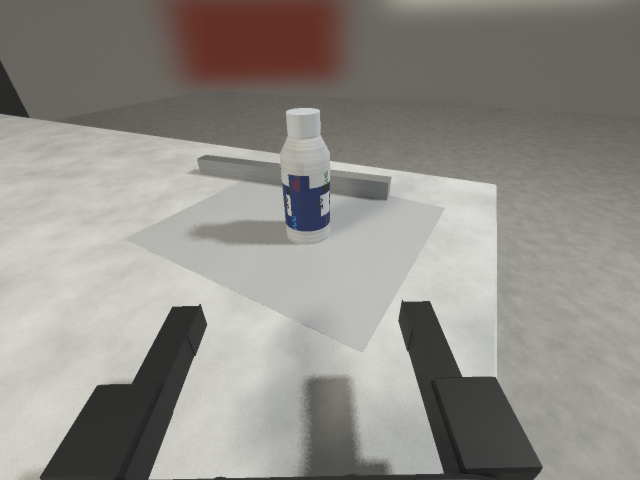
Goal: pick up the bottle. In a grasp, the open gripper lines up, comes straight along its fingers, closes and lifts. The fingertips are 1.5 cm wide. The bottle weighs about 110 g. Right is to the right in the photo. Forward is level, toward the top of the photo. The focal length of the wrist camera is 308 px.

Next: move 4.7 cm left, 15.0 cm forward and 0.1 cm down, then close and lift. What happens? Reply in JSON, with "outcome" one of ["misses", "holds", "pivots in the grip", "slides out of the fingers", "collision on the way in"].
{"outcome": "collision on the way in"}

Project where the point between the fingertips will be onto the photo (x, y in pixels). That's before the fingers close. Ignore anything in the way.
(259, 191)

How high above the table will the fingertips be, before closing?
5.1 cm

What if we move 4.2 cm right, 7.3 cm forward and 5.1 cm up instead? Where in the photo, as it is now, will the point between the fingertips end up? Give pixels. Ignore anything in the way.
(371, 164)

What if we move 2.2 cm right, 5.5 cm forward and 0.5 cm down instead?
(339, 255)

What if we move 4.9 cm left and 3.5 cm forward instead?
(223, 270)

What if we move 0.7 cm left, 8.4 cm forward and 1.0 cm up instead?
(297, 215)

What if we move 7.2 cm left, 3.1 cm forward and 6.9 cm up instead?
(146, 162)

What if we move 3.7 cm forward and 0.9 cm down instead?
(305, 278)

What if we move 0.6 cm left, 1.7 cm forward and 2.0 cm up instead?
(290, 260)

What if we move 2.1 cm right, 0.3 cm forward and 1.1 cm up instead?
(343, 291)
